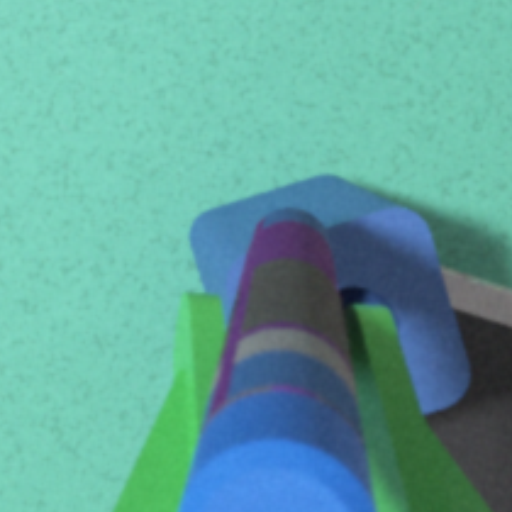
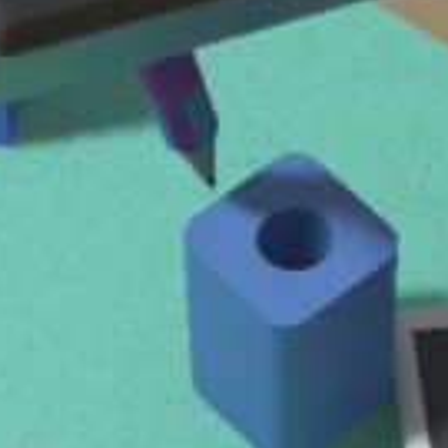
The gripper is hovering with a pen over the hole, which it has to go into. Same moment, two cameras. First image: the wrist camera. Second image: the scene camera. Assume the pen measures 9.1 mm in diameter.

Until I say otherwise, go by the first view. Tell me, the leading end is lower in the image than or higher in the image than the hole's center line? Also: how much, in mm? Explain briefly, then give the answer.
Leading end at (290, 229), hole at (351, 334)
Gap along the axis ≈ 1.7 mm
Pushed straight in, it lands at (288, 227)
Its miss has a component of 106.1 px up in the image
Scale that way ≈ 7.68 px/mm
Offset = 106.1 / 7.68 = 13.8 mm
Final answer: higher, 13.8 mm
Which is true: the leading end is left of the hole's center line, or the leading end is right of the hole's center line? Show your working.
Leading end at (290, 229), hole at (351, 334)
Gap along the axis ≈ 1.7 mm
Pushed straight in, it lands at (288, 227)
Its miss has a component of 66.1 px left
Scale that way ≈ 7.83 px/mm
Offset = 66.1 / 7.83 = 8.4 mm
Final answer: left
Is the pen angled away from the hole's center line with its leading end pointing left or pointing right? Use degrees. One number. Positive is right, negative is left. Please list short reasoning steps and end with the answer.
Leading end at (290, 229)
50 mm back along its center line: (287, 298)
If it were straight, that would be at (397, 312)
The difference has a component of 107.5 px left
At about 11.13 px/mm, that's 107.5 / 11.13 = 9.7 mm
Its tail end leans asin(9.7 / 50) = 11° that way, so its leading end points right
Final answer: 11
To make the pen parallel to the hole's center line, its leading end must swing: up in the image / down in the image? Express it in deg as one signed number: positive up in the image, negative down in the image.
1
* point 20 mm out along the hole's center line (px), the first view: (393, 373)
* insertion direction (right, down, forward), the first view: [0.02, -0.10, 0.99]
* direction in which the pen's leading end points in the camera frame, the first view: [0.22, -0.08, 0.97]
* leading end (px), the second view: (212, 186)
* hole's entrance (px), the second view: (294, 239)
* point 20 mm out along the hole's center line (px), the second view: (294, 158)
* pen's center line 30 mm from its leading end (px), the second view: (170, 73)
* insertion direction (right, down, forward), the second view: [0.04, 0.48, 0.87]
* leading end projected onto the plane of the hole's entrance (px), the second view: (212, 193)
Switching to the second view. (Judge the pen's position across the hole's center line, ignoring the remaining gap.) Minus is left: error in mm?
-13.0 mm
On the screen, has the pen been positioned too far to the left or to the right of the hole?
It has been positioned too far to the left.
